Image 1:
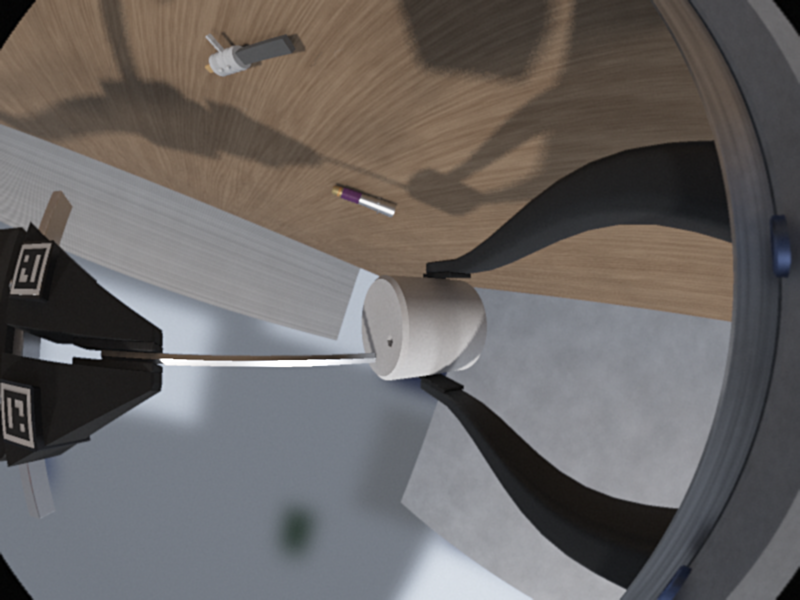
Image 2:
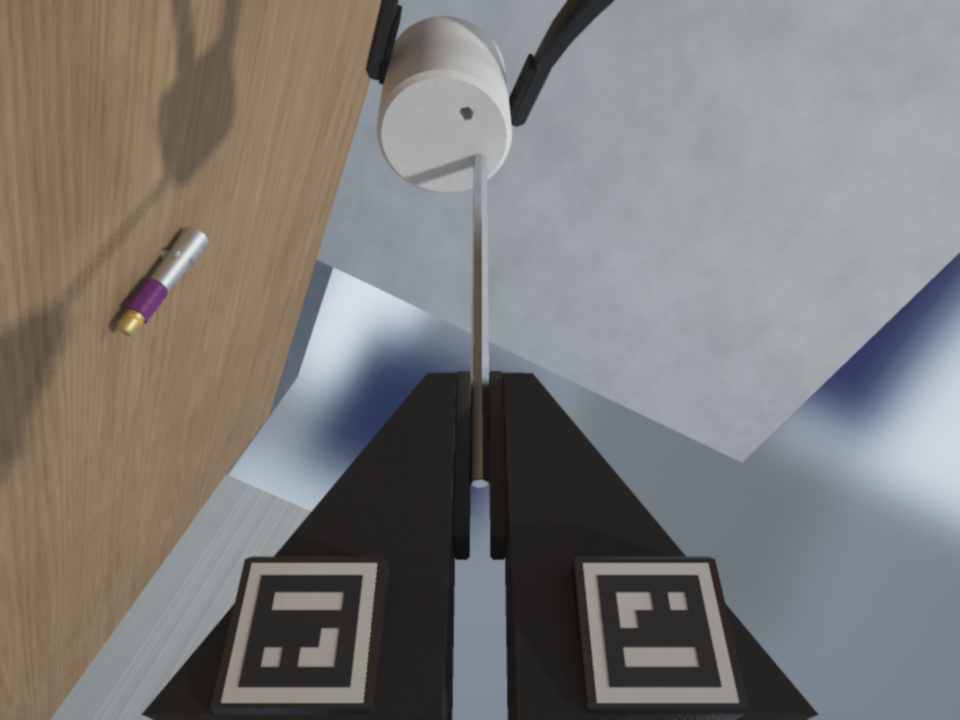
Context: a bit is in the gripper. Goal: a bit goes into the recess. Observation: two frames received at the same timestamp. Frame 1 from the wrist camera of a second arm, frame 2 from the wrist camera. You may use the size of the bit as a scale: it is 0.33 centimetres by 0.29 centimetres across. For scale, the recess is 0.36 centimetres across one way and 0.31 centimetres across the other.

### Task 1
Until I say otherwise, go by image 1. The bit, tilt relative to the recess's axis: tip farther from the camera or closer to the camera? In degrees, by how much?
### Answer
Closer, 3°

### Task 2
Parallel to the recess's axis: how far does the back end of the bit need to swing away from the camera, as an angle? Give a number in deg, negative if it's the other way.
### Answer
-3

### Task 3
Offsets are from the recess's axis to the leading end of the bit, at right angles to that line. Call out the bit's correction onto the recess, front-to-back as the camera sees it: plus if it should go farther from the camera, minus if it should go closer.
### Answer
-11 mm

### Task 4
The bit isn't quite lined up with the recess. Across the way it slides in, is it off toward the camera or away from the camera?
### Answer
away

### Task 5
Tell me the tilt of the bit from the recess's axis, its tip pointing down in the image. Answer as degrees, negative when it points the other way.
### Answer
1

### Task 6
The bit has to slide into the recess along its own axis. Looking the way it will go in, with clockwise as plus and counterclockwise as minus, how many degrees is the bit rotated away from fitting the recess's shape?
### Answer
-7°

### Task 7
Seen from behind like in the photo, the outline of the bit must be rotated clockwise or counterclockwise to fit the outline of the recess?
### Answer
clockwise
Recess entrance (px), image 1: (390, 341)
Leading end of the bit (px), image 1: (374, 357)
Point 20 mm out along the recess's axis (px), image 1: (318, 344)
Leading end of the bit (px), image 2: (479, 159)
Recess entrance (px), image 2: (466, 113)
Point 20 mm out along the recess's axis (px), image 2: (467, 164)
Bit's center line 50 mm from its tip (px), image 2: (479, 316)
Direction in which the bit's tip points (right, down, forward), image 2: [0.00, -0.79, 0.61]
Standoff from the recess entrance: 0 mm
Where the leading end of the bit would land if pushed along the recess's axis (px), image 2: (479, 158)
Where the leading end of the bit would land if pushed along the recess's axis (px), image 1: (375, 357)

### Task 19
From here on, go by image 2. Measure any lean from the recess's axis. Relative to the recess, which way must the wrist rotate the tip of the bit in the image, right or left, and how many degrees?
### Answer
Left, 2 degrees

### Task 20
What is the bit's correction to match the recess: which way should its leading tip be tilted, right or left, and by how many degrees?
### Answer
Left, 2 degrees

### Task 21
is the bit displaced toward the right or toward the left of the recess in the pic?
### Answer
toward the right
